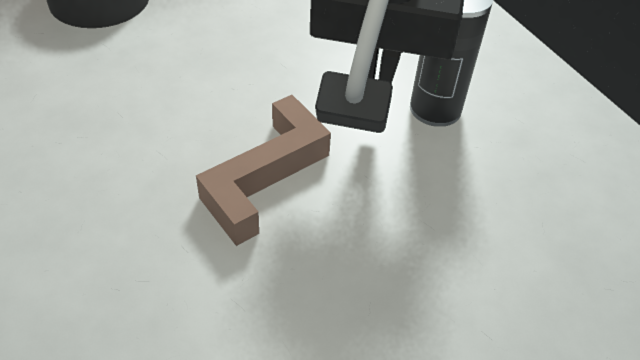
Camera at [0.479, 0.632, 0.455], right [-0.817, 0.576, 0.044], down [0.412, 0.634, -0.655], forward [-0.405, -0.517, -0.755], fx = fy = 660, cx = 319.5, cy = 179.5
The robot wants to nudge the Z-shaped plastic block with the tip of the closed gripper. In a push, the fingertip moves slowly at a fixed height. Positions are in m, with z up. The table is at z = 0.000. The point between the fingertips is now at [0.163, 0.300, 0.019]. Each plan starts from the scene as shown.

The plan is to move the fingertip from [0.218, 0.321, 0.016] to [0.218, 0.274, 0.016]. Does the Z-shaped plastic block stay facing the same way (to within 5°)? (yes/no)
no

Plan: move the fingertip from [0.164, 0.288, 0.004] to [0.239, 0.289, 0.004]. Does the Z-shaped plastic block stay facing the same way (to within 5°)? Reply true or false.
true

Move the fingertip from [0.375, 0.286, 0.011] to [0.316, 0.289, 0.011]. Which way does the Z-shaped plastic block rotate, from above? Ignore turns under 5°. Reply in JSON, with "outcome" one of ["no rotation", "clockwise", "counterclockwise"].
{"outcome": "no rotation"}

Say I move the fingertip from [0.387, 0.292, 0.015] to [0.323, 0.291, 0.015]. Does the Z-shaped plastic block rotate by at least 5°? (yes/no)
no

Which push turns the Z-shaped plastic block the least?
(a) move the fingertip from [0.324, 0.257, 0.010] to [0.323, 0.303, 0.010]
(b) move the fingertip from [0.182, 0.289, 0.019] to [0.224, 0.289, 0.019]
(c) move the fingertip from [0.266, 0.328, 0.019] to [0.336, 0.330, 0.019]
(b)

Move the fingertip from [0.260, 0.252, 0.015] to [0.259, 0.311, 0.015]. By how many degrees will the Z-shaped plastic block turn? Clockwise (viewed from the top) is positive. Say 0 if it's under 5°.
31

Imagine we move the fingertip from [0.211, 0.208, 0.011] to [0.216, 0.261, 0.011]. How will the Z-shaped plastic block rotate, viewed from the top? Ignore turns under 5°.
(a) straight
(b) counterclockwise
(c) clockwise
c

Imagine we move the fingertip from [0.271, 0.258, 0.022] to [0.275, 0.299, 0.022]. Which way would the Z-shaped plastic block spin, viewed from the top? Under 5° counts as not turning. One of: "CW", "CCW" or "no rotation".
no rotation
